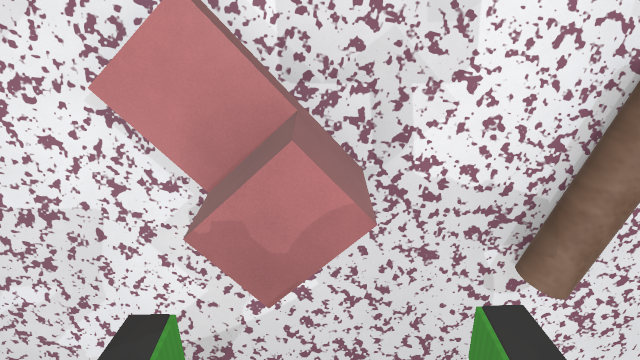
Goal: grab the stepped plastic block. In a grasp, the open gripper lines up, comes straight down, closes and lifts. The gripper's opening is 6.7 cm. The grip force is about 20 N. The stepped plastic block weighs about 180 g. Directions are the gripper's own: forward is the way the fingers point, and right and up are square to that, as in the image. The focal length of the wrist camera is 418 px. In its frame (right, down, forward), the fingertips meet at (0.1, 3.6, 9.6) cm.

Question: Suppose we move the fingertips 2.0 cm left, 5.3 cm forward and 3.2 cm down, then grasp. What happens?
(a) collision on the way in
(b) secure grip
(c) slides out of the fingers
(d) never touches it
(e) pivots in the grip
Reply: d

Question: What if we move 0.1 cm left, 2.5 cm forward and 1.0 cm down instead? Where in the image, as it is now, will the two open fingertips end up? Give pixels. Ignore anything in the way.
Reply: (207, 301) and (435, 295)

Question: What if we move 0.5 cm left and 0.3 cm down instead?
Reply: (162, 351) and (448, 344)
